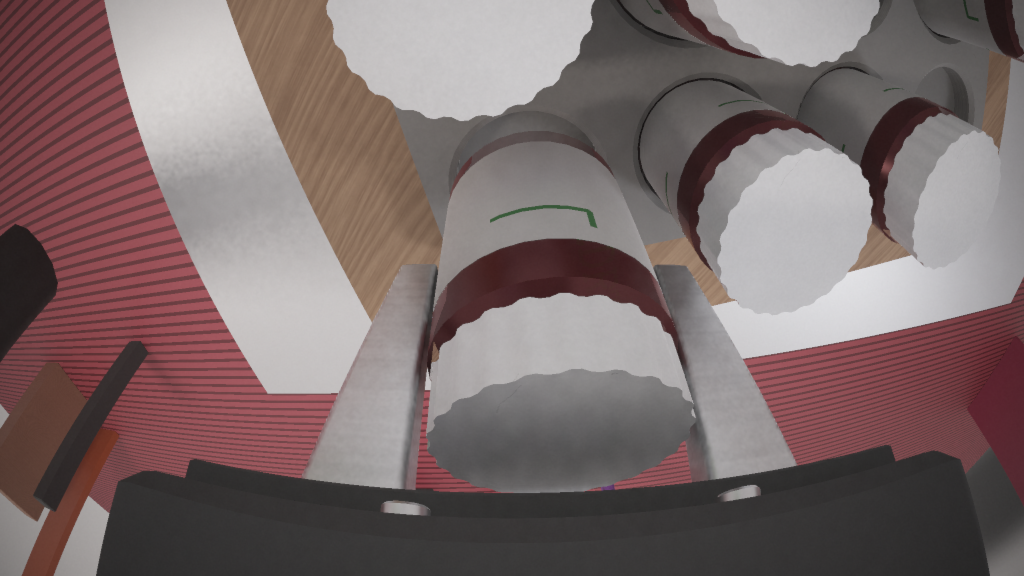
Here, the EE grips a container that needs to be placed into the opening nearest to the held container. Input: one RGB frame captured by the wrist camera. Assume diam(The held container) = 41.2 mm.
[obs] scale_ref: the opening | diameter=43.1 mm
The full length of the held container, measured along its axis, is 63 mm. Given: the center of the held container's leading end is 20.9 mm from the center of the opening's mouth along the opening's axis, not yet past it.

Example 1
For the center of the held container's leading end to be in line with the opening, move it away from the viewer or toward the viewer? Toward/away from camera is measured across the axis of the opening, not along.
Away

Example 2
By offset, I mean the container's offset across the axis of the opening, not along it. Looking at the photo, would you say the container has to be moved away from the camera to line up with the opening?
Yes

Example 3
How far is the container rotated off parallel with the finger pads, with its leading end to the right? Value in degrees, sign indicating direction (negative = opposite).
-2

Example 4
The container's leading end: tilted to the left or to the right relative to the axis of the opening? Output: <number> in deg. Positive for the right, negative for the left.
0

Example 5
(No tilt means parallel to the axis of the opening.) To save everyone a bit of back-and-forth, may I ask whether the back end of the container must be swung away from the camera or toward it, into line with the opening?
Toward

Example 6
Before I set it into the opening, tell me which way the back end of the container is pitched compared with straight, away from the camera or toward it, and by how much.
Away from the camera by 7°

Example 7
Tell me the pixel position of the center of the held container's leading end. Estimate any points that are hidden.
(534, 205)

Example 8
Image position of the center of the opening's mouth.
(529, 184)

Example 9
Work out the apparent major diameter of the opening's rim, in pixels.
148 px

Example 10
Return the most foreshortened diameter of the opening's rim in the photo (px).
135 px

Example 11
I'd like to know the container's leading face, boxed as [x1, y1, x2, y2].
[458, 136, 609, 262]

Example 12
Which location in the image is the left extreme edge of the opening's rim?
(456, 194)

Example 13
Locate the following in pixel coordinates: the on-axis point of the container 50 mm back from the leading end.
(555, 374)

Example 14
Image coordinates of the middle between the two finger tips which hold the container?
(546, 270)

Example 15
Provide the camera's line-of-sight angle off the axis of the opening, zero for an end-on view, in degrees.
23 degrees

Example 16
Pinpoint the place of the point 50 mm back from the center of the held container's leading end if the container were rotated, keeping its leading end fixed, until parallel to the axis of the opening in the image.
(551, 349)

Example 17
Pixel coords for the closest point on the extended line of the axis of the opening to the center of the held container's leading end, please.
(533, 217)

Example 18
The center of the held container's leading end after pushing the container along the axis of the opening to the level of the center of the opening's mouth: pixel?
(530, 173)
